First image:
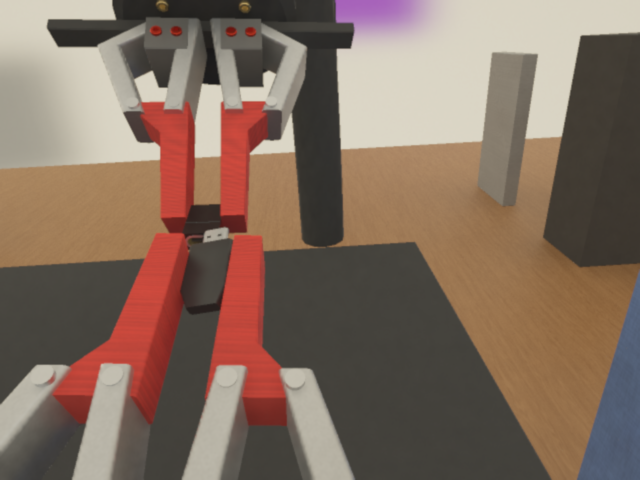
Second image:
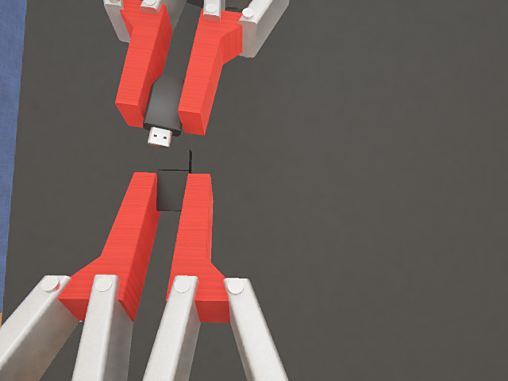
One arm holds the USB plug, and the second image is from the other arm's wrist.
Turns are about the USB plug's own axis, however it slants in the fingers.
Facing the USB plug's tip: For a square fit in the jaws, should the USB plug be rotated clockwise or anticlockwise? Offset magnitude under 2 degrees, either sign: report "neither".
Anticlockwise
